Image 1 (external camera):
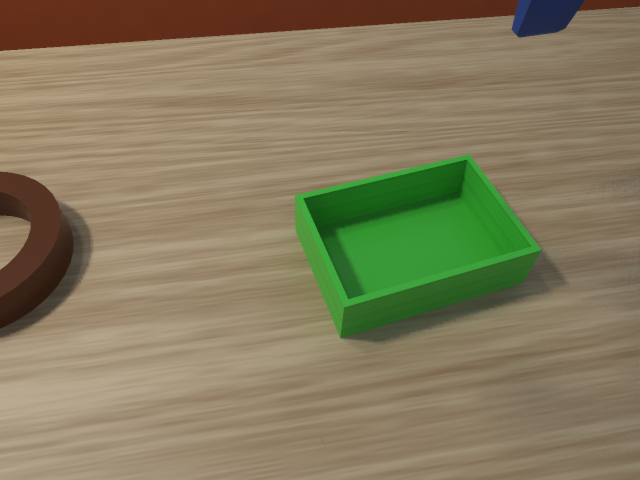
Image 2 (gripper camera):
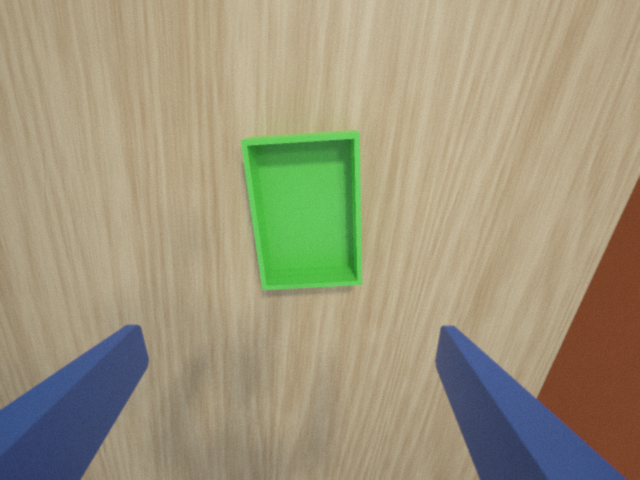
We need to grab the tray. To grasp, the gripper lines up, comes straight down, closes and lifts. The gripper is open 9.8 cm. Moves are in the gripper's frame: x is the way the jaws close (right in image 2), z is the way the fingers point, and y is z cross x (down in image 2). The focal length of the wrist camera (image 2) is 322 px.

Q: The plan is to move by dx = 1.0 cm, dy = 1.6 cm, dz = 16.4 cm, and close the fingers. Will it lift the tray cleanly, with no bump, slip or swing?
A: No.

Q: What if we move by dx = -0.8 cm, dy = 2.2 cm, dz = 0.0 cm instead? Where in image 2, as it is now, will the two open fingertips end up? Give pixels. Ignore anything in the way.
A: (135, 392) and (407, 393)

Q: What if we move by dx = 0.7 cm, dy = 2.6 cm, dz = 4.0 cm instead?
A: (213, 332) and (417, 333)
